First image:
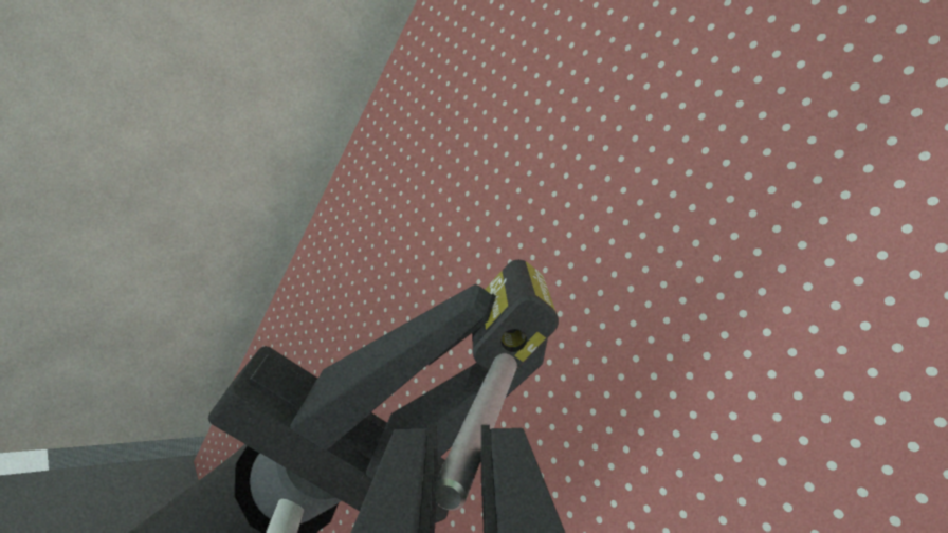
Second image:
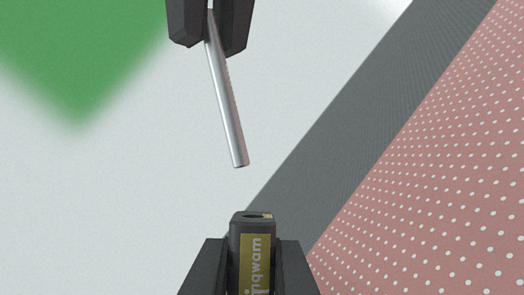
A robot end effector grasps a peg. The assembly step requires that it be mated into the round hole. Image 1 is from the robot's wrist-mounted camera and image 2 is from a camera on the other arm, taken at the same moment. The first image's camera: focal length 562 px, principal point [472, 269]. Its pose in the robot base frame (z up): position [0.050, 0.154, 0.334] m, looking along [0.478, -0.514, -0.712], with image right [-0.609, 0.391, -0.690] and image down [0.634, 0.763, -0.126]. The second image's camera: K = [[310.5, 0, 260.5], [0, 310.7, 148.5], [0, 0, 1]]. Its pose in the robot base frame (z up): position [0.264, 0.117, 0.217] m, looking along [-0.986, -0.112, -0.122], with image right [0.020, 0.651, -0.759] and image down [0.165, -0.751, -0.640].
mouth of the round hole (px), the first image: [514, 341]
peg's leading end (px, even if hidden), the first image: [505, 363]
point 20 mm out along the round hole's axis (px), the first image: [519, 372]
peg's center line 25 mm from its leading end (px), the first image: [488, 403]
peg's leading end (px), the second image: [242, 167]
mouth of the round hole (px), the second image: [253, 216]
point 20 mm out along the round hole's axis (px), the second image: [254, 165]
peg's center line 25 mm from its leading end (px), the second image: [227, 105]
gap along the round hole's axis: 19.3 mm
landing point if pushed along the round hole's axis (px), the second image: [240, 216]
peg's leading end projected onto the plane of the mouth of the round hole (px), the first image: [501, 333]
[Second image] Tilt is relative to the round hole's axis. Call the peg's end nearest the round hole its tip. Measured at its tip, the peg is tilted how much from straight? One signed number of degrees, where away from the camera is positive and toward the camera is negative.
+4°
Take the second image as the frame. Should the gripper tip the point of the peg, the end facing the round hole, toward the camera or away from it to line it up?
Toward the camera
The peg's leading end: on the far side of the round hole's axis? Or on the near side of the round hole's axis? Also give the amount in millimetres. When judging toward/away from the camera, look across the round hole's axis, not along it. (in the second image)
0.4 mm to the near side
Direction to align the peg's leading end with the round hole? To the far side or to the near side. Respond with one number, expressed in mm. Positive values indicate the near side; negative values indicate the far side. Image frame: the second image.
-0.4
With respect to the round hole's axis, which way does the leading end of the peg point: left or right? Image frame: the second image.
right
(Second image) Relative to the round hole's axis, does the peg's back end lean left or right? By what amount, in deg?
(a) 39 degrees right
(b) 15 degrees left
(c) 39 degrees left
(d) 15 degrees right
b
